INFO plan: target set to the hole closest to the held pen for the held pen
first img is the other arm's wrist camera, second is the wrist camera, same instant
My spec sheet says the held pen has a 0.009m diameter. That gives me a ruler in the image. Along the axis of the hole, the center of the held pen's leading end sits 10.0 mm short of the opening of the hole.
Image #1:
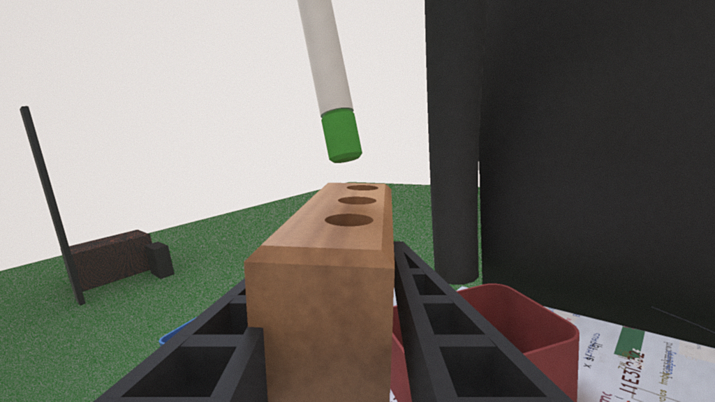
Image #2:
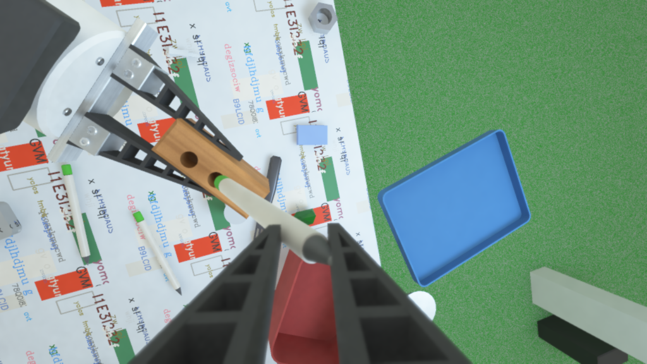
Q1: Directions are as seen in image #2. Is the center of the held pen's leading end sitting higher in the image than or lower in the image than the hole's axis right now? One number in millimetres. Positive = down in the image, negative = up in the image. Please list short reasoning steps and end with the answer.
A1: Leading end at (221, 182), hole at (216, 180)
Gap along the axis ≈ 10.0 mm
Pushed straight in, it lands at (223, 179)
Its miss has a component of 0.5 px up in the image
Scale that way ≈ 1.61 px/mm
Offset = 0.5 / 1.61 = 0.3 mm
Answer: -0.3
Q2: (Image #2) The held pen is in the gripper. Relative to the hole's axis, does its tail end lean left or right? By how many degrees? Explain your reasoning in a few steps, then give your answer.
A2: Leading end at (221, 182)
50 mm back along its center line: (247, 200)
If it were straight, that would be at (208, 206)
The difference has a component of 38.5 px right
At about 2.37 px/mm, that's 38.5 / 2.37 = 16.2 mm
Its tail end leans asin(16.2 / 50) = 19° that way, so its leading end points left
Answer: right, 19°
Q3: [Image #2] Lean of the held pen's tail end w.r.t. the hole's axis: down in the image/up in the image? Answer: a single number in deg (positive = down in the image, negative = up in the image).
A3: -1
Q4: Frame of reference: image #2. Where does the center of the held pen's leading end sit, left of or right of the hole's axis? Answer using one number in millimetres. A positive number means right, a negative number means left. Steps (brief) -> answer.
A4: Leading end at (221, 182), hole at (216, 180)
Gap along the axis ≈ 10.0 mm
Pushed straight in, it lands at (223, 179)
Its miss has a component of 7.7 px right
Scale that way ≈ 1.71 px/mm
Offset = 7.7 / 1.71 = 4.5 mm
Answer: 4.5
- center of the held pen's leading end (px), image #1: (346, 160)
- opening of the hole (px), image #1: (357, 200)
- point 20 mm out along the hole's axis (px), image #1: (358, 120)
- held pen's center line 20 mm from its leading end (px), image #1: (331, 86)
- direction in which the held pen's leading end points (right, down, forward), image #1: [0.20, 0.98, -0.04]
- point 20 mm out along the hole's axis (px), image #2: (211, 187)
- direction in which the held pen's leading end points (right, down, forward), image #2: [-0.50, -0.17, 0.85]
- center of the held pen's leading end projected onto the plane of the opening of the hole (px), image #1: (346, 197)
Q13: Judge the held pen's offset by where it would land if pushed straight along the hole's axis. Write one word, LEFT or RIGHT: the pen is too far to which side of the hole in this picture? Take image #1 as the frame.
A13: LEFT
